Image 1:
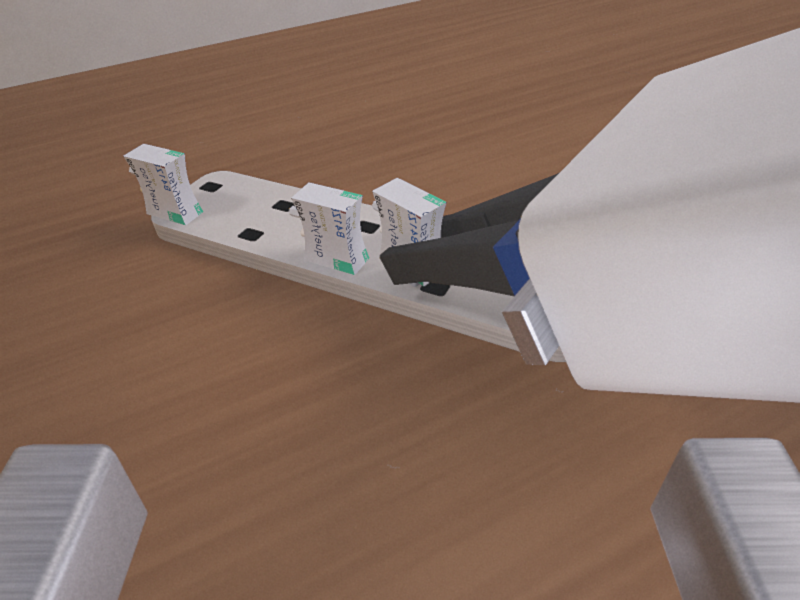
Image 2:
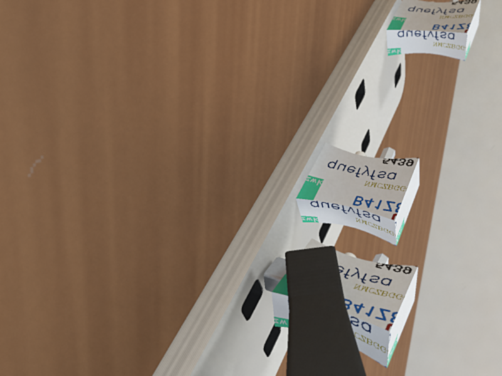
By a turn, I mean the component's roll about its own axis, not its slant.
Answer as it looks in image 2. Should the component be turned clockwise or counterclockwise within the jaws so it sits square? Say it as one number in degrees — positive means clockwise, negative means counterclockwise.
-11

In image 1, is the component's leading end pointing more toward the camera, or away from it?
away
